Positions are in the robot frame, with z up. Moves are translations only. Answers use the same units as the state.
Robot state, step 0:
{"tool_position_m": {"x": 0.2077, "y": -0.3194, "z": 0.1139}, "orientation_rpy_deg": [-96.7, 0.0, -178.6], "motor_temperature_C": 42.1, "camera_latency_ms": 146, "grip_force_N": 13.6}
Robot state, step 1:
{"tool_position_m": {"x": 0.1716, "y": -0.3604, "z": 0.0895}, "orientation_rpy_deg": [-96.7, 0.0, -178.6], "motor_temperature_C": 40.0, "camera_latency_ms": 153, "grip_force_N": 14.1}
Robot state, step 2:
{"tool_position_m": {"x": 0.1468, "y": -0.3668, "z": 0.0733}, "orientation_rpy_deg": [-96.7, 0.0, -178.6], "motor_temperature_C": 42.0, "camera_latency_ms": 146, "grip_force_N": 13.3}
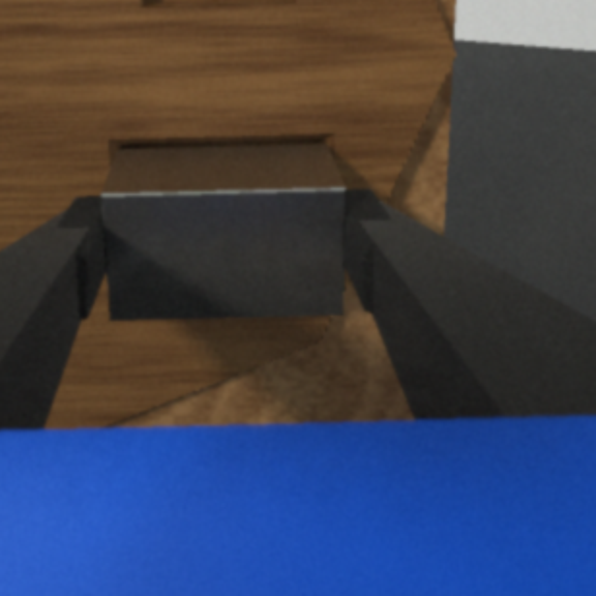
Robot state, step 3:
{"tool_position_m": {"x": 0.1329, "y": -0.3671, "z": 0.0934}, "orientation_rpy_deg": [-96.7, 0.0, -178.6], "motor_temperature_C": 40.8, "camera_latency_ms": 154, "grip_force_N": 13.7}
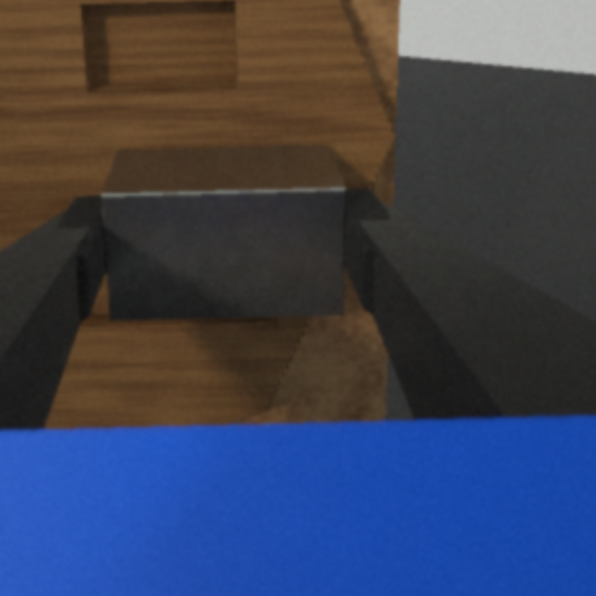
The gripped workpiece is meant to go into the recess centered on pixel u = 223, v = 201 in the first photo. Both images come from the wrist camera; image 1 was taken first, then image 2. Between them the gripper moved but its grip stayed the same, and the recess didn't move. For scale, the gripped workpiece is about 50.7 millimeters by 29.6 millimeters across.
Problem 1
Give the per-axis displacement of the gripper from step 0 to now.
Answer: {"x": -0.0748, "y": -0.0477, "z": -0.0205}
